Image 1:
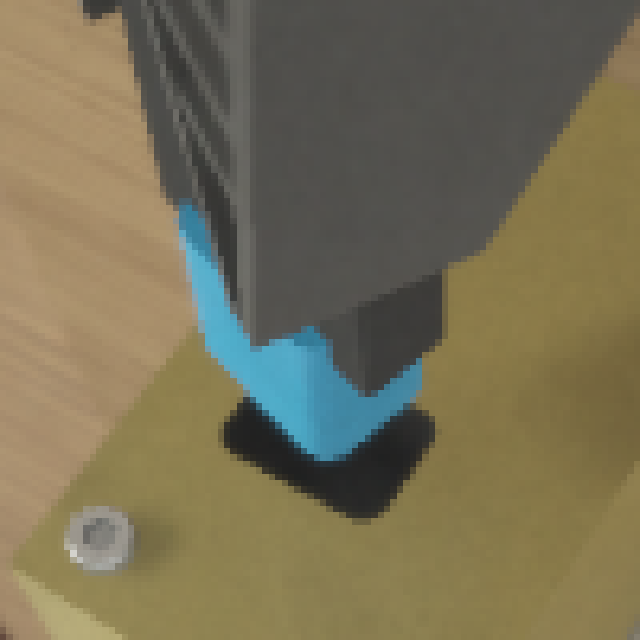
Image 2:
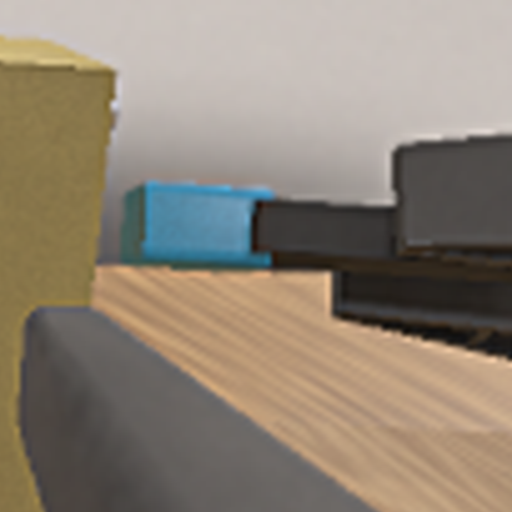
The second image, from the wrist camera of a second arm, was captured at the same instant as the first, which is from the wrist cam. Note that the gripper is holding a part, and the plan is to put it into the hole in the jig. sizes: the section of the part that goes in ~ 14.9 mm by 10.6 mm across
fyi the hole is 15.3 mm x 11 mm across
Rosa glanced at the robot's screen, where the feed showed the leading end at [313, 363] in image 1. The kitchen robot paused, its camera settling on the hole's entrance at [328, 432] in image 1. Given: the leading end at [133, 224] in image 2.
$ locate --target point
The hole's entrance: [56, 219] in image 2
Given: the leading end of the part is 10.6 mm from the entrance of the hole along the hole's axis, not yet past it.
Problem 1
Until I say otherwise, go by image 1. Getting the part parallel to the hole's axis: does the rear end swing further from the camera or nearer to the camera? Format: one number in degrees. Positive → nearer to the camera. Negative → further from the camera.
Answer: -2

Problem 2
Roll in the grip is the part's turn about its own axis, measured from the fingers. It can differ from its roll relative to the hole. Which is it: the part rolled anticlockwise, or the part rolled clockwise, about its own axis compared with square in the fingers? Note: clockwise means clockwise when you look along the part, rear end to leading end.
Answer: anticlockwise

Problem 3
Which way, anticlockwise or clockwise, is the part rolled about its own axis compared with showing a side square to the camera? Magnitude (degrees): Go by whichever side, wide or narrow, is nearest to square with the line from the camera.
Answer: 34° anticlockwise

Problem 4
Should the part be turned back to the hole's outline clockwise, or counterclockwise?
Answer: counterclockwise

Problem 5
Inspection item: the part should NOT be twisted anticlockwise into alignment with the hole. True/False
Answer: False

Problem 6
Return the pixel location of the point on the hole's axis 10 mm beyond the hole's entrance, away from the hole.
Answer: [313, 368]

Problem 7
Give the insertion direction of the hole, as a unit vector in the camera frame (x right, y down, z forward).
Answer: [0.06, 0.63, 0.77]

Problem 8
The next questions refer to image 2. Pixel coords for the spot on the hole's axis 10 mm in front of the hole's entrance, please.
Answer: [128, 223]

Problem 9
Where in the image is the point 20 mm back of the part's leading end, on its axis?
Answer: [277, 234]

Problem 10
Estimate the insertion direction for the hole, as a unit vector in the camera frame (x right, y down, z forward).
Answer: [-0.99, -0.05, -0.15]

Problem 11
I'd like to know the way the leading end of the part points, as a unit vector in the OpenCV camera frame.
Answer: [-0.99, -0.06, -0.09]

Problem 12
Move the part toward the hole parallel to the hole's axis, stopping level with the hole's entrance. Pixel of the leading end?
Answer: [56, 220]

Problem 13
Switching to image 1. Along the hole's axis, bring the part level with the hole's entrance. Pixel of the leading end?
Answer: [329, 431]

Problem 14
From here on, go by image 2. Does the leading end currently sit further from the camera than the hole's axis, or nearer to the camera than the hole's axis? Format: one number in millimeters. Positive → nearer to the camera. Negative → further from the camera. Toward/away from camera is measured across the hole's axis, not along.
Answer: 0

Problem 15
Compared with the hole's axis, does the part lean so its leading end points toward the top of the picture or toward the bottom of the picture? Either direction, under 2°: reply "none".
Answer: none
